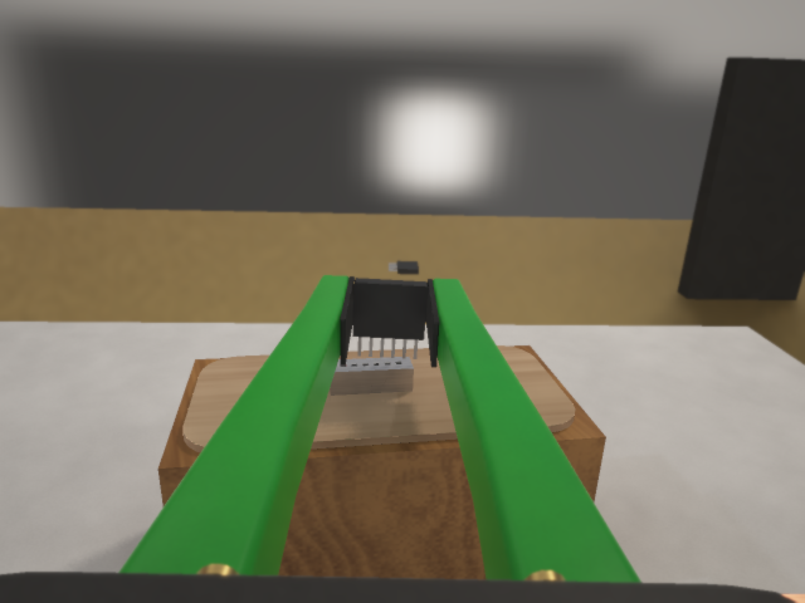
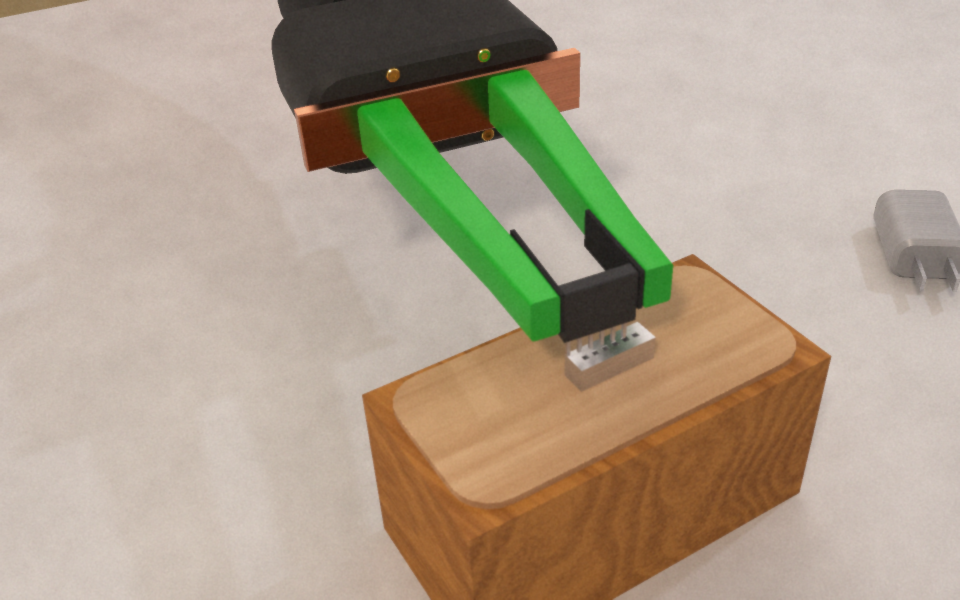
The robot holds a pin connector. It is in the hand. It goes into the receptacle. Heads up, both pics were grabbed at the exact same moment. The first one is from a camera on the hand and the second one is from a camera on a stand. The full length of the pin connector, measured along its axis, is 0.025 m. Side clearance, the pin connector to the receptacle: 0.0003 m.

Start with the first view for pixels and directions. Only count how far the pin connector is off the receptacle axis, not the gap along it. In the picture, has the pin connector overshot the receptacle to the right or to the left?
It has overshot to the right.

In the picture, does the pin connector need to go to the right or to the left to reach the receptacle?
It needs to go to the left.

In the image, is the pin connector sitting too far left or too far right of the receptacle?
Right

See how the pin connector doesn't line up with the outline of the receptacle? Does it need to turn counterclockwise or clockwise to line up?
counterclockwise

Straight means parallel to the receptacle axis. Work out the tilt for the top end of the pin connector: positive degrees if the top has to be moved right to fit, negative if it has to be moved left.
-2°

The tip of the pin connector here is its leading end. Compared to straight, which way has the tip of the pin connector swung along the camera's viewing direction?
Toward the camera

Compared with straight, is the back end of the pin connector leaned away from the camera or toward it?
Away from the camera

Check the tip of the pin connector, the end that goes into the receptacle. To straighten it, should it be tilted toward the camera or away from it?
Away from it
